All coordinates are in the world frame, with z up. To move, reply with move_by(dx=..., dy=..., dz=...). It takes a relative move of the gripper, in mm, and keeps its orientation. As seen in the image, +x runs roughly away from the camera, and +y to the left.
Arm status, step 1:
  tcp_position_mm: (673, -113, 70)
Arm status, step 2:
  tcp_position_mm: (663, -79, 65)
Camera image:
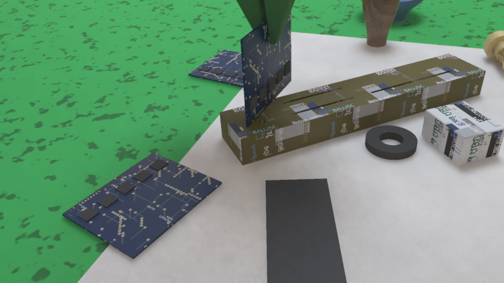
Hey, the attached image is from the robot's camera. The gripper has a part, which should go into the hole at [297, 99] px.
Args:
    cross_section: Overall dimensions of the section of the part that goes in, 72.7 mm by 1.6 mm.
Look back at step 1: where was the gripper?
(673, -113, 70)
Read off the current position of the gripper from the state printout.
(663, -79, 65)
